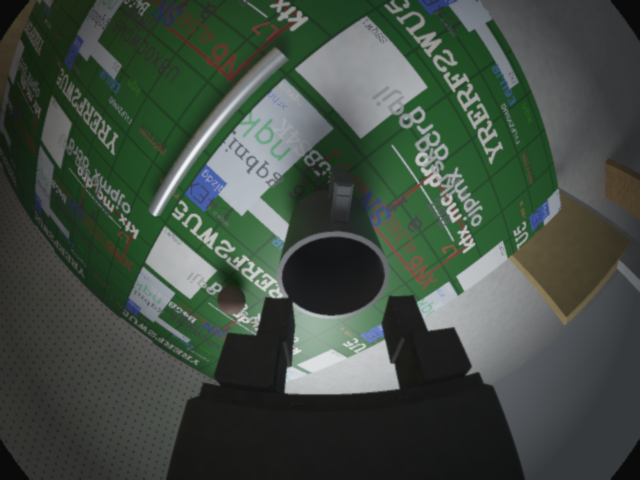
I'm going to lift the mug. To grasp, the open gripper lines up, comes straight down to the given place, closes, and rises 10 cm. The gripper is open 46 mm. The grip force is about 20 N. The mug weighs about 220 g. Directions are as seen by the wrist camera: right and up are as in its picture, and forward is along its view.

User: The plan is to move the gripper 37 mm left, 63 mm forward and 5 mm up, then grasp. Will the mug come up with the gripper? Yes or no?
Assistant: Yes

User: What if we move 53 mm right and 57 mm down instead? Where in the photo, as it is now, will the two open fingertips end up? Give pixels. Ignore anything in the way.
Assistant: (387, 397) and (454, 385)

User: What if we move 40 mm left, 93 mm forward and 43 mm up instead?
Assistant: (260, 231) and (311, 231)

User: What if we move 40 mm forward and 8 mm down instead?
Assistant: (300, 305) and (368, 304)

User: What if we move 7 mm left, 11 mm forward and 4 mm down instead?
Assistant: (283, 312) and (367, 311)
